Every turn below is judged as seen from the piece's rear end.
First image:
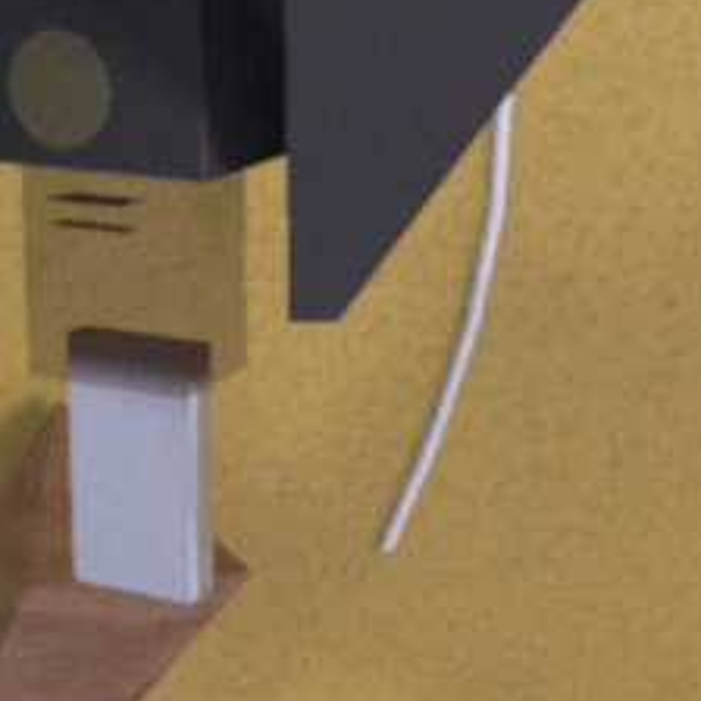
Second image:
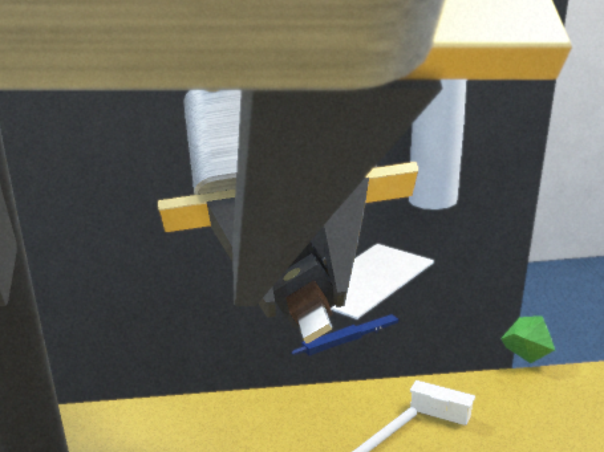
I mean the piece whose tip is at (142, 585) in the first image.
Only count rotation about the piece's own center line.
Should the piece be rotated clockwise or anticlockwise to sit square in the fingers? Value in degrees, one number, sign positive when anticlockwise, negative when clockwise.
+26
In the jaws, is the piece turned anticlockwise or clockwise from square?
Clockwise
